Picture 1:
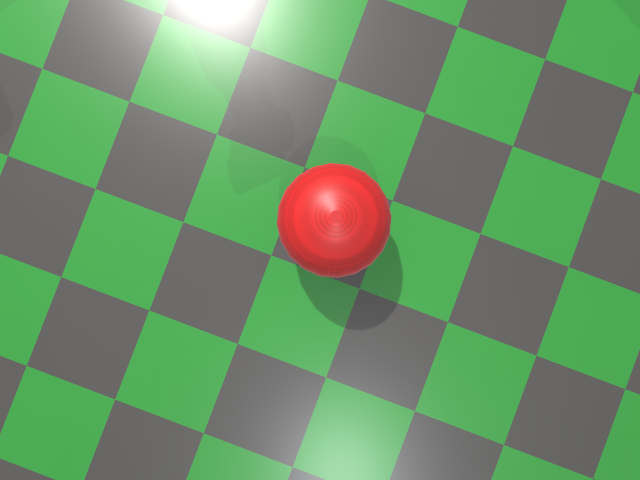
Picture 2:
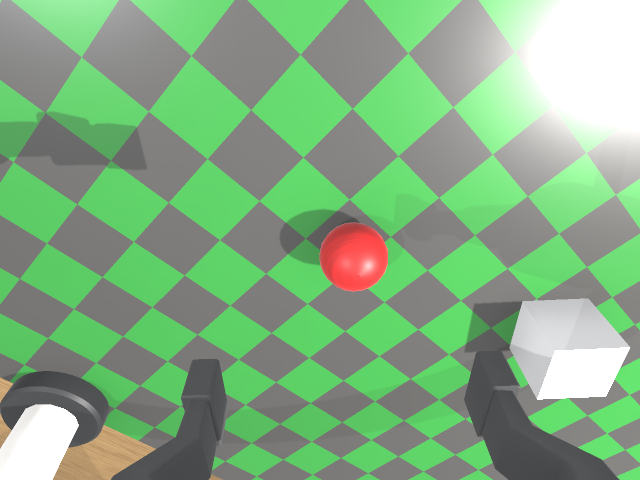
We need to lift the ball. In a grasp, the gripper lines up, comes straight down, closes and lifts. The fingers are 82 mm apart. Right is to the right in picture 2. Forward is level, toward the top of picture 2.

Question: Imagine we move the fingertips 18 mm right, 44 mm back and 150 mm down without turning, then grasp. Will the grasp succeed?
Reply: Yes.

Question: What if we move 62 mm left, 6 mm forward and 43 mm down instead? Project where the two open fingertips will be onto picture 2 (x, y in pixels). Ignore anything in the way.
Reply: (86, 291) and (287, 286)
